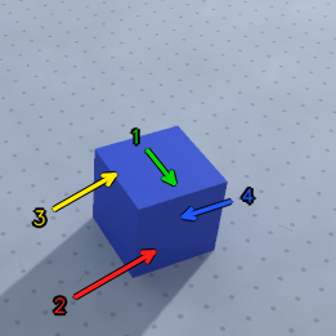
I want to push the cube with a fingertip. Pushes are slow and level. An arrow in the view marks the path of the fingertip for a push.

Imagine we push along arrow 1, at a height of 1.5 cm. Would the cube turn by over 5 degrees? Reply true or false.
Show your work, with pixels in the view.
The push goes from (147, 150) to (174, 183).
In the view, it goes mostly down.
The center of mass is at (155, 200). Projected to the push's height, it's at (154, 214).
The push's line passes right of the center of mass.
Pushing down, right of the center of mass, turns it clockwise.
Answer: true
